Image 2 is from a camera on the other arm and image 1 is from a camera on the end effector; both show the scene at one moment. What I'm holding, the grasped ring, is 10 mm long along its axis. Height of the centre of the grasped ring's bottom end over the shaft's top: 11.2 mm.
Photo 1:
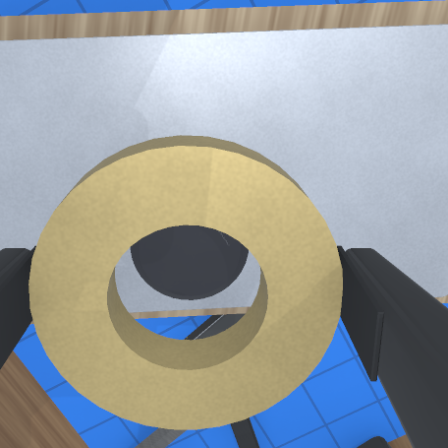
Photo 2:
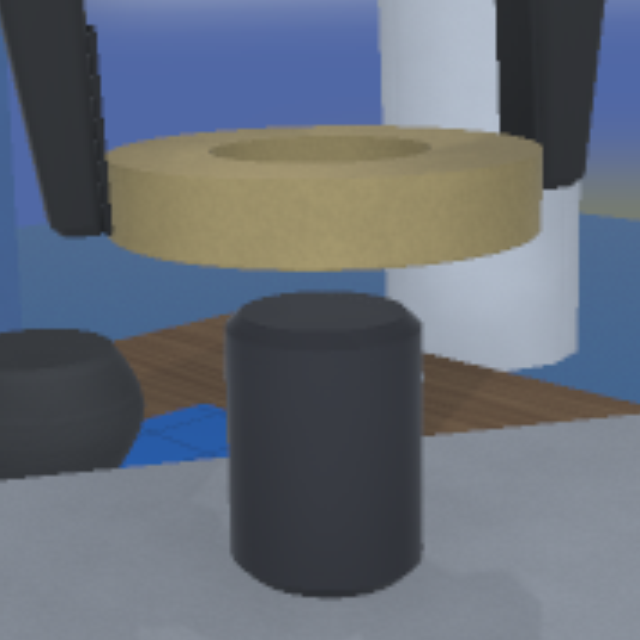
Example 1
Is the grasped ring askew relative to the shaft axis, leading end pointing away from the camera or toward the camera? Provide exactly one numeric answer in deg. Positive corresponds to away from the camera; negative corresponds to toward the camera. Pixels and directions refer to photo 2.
0
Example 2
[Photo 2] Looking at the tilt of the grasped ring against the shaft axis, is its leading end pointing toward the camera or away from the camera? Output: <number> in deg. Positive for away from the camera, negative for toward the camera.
0
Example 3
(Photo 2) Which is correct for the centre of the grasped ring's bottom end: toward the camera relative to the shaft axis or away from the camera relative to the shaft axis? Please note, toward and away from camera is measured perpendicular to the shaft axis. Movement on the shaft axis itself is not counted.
toward
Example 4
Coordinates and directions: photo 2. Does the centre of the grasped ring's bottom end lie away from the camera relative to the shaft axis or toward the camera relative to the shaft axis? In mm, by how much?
1 mm toward
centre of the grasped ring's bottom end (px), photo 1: [188, 276]
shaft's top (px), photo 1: [189, 250]
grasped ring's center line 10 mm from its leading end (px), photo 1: [188, 300]
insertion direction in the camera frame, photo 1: [-0.04, -0.31, 0.95]
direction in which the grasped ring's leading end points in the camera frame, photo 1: [-0.04, -0.31, 0.95]
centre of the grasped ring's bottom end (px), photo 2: [320, 227]
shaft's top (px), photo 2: [322, 309]
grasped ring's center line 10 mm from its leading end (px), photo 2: [319, 149]
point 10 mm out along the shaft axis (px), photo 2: [321, 234]
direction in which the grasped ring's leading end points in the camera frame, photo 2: [0.03, 0.98, 0.17]
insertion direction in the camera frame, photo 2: [0.04, 0.98, 0.18]
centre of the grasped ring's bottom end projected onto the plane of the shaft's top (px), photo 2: [321, 311]
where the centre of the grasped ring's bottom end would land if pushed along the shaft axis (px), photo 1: [188, 253]
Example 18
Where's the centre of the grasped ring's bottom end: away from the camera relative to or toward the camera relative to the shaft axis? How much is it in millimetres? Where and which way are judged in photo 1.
1 mm away
